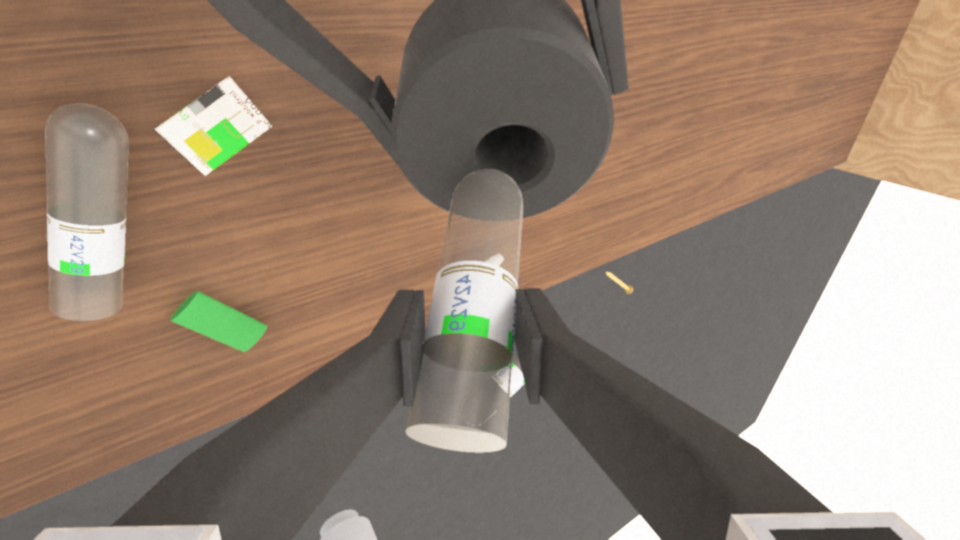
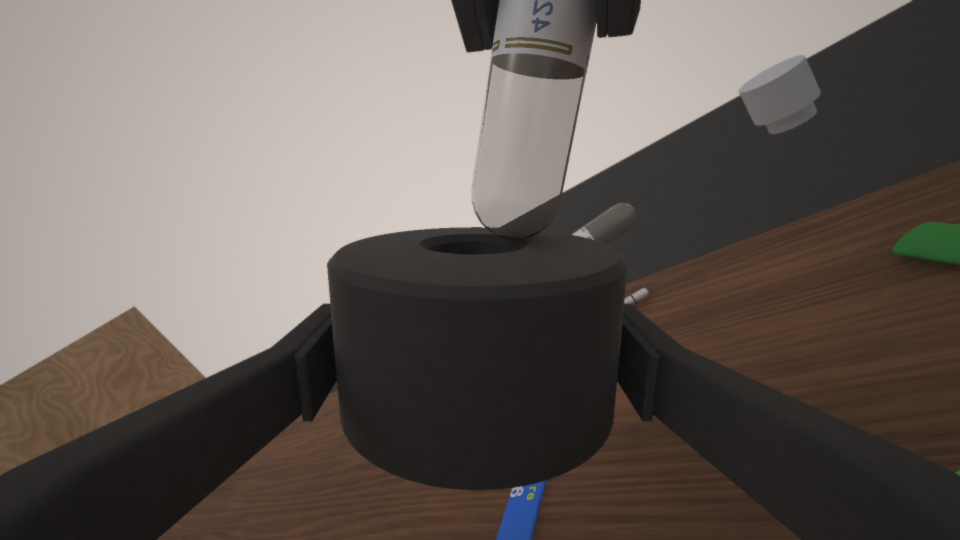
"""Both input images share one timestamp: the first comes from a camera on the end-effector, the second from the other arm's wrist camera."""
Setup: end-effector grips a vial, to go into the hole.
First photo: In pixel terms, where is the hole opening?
(511, 160)
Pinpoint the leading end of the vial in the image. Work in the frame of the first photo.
(490, 180)
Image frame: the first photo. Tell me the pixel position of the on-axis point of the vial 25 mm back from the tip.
(483, 236)
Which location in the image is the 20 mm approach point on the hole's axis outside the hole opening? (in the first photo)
(516, 201)
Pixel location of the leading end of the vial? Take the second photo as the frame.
(508, 237)
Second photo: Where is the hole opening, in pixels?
(473, 242)
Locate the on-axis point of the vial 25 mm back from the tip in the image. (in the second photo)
(524, 144)
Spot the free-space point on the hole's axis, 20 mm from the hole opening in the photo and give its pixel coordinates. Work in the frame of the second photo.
(473, 165)
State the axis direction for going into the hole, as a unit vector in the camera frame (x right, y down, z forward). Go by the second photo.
[0.00, 0.97, 0.25]
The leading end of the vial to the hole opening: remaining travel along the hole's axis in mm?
0.5 mm
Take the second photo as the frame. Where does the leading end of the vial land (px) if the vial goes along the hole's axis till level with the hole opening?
(508, 239)
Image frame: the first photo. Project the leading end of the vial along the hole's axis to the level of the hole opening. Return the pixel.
(490, 179)
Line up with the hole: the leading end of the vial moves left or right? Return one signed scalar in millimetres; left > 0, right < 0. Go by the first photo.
-7.7
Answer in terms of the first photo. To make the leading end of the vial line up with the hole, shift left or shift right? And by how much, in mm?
Right, 7.7 mm
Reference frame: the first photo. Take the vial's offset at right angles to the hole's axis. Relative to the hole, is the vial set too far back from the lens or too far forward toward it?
Too far back from the lens, 7.1 mm.
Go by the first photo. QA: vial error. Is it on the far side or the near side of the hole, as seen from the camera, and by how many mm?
Far side, 7.1 mm
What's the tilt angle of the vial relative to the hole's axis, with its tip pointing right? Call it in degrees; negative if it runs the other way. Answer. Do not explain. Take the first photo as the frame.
8
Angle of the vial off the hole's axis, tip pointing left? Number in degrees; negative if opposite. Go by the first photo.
-8
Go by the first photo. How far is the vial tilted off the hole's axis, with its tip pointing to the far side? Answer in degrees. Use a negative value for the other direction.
-3
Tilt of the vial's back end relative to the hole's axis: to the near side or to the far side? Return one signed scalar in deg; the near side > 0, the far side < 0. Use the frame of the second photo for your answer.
-1
